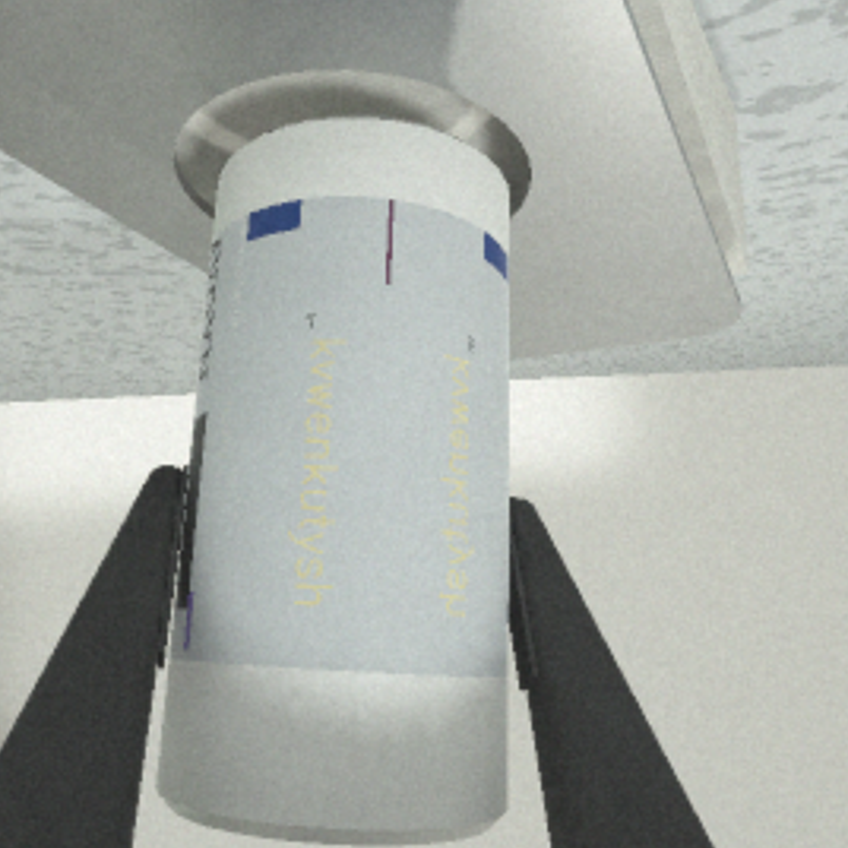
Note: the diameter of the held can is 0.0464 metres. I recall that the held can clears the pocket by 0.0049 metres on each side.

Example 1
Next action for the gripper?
It's lined up and straight, so guide it straight in.
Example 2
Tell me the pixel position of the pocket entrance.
(351, 185)
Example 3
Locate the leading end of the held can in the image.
(363, 194)
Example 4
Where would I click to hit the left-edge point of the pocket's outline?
(176, 173)
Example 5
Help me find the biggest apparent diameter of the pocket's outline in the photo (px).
357 px
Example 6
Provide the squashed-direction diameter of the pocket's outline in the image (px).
189 px
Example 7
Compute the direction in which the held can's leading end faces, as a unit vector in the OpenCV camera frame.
[0.06, -0.96, 0.26]
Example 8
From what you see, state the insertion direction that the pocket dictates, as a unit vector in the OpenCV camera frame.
[0.06, -0.97, 0.25]
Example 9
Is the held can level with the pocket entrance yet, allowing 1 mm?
yes
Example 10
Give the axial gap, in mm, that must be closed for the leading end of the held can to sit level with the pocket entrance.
0.5 mm
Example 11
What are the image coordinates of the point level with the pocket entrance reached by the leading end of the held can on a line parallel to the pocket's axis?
(363, 191)
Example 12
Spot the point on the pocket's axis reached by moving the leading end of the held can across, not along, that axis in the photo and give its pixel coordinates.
(351, 187)
